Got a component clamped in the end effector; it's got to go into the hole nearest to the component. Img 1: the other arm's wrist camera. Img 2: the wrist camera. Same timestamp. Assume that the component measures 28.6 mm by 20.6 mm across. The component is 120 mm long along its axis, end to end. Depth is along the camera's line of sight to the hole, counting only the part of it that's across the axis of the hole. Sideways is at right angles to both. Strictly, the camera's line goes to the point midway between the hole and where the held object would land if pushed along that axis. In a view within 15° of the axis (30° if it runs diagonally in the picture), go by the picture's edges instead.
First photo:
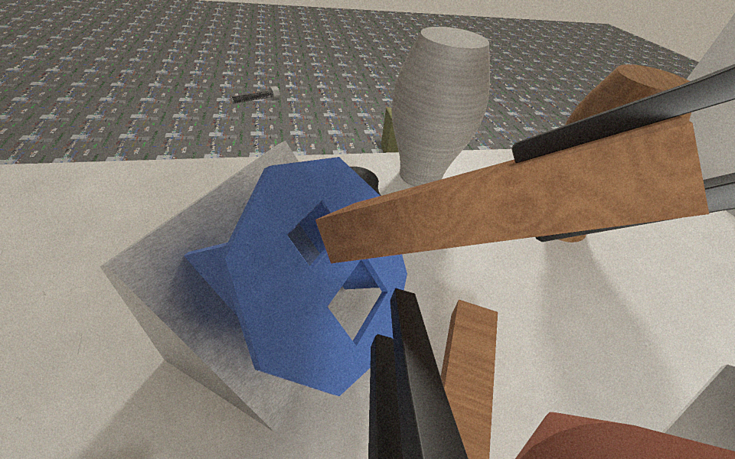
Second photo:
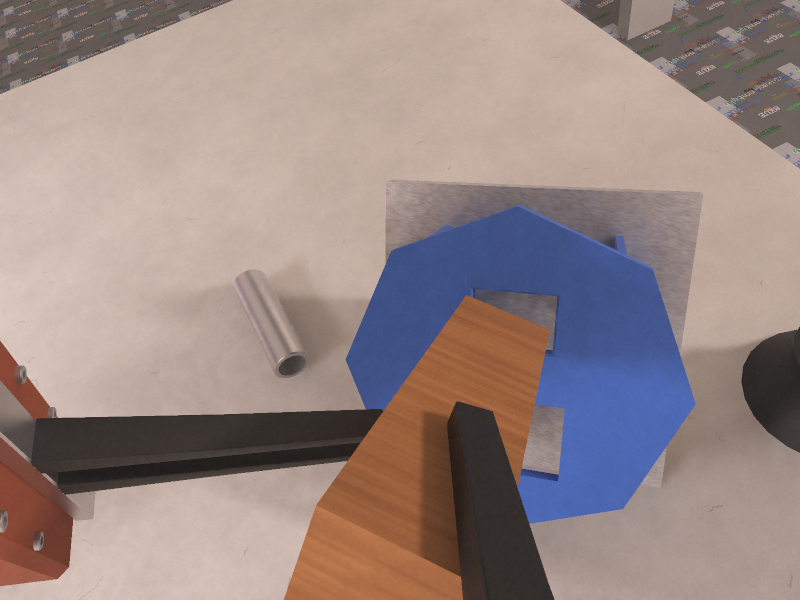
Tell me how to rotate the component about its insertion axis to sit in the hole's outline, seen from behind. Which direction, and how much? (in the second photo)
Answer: Counterclockwise, 18 degrees

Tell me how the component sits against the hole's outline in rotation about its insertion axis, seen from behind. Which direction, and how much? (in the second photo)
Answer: Clockwise, 18 degrees

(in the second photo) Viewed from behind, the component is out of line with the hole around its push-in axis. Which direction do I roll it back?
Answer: Counterclockwise

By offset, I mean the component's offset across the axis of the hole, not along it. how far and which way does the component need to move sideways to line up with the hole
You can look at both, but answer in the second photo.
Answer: 2.5 mm right
